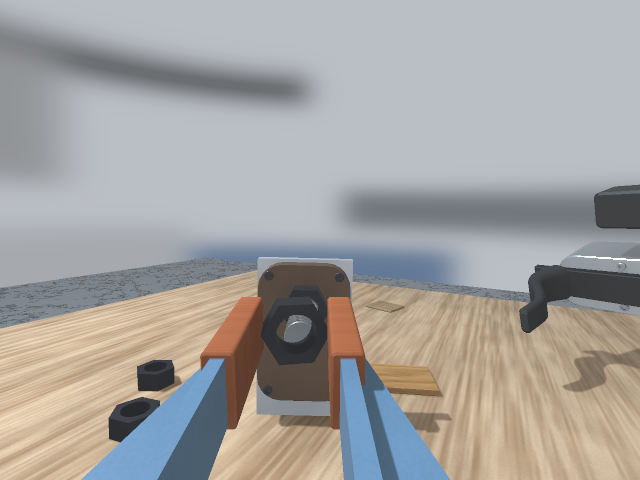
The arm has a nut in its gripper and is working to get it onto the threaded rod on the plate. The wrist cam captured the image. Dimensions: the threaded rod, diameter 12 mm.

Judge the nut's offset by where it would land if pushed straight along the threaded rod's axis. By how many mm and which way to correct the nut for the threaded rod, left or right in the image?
3 mm right

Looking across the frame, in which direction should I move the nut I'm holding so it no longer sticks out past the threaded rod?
To the right.

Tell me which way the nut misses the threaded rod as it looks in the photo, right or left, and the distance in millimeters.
Left, 3 millimeters

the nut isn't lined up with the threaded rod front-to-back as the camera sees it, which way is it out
forward, toward the camera

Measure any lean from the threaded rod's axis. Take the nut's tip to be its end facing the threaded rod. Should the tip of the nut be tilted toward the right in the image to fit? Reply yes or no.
yes
